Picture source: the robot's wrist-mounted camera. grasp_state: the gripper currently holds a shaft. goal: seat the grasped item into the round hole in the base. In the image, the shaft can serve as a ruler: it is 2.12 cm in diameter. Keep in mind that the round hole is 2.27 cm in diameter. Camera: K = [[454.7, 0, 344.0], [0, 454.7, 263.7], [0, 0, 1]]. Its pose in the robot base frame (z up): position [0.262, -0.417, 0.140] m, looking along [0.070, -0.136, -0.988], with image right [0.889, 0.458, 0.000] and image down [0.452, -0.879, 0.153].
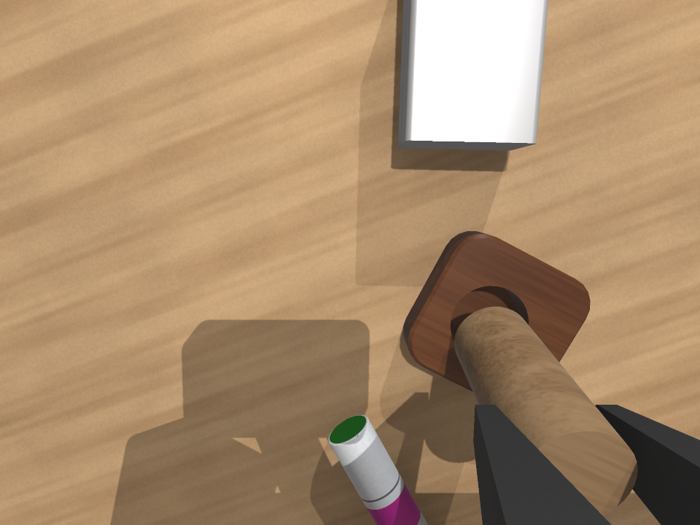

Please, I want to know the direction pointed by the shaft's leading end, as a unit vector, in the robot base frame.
[-0.09, 0.17, -0.98]

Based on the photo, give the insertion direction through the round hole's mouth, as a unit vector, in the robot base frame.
[0.00, 0.00, -1.00]

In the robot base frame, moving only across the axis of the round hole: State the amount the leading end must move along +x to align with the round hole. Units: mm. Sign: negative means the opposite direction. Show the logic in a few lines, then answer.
Move right ≈ 0.4 mm, along [0.89, 0.46, 0.00]
Move toward the bottom of the picture ≈ -3.7 mm, along [0.46, -0.89, 0.00]
x: 0.4 × 0.89 + -3.7 × 0.46 = -1.3 mm
Answer: -1.3

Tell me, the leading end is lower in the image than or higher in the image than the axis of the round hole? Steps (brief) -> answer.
Leading end at [491, 340], round hole at [489, 324]
Gap along the axis ≈ 3.7 mm
Pushed straight in, it lands at [487, 336]
Its miss has a component of 12.3 px toward the bottom of the picture
Scale that way ≈ 3.33 px/mm
Offset = 12.3 / 3.33 = 3.7 mm
Answer: Lower

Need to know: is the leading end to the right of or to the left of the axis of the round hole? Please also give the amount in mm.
0.4 mm left

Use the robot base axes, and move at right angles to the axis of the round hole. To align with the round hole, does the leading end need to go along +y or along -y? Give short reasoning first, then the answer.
Move right ≈ 0.4 mm, along [0.89, 0.46, 0.00]
Move toward the bottom of the picture ≈ -3.7 mm, along [0.46, -0.89, 0.00]
y: 0.4 × 0.46 + -3.7 × -0.89 = 3.5 mm
Answer: +y

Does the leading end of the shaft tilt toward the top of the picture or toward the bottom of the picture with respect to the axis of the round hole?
Up

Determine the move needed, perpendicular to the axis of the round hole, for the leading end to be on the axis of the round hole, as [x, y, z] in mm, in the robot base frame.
[-1.3, 3.5, 0.0]
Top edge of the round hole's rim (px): [491, 285]
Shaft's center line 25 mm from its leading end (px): [524, 393]
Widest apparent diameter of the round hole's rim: 79 px
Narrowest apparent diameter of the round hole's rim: 74 px
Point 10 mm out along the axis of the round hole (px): [501, 334]
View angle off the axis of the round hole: 24°
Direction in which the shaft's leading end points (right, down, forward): [0.00, -0.34, 0.94]
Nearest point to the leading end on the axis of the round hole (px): [493, 328]
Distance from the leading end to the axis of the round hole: 3.7 mm
